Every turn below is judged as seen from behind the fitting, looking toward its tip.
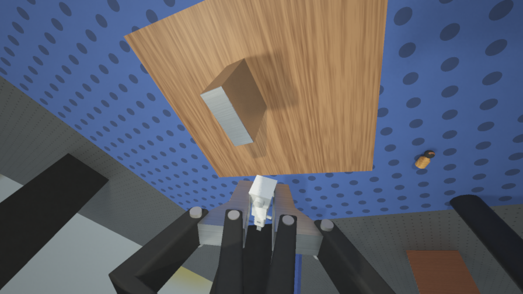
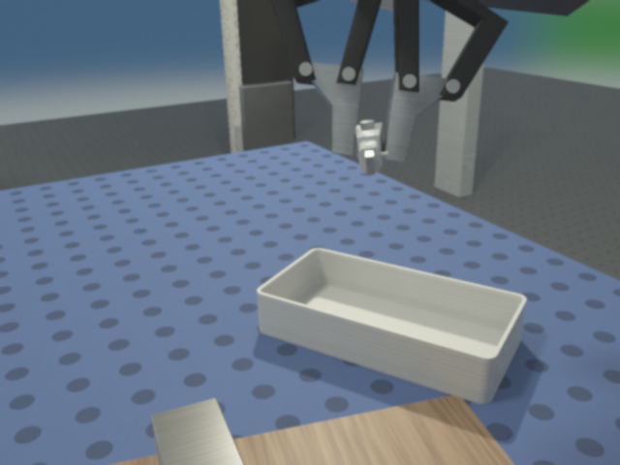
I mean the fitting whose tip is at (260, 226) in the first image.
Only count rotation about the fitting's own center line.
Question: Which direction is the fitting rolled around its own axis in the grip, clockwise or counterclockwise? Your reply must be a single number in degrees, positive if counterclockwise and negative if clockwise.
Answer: -14
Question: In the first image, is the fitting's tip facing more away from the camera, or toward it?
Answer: away
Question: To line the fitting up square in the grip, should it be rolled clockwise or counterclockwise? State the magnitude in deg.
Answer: counterclockwise, 14°
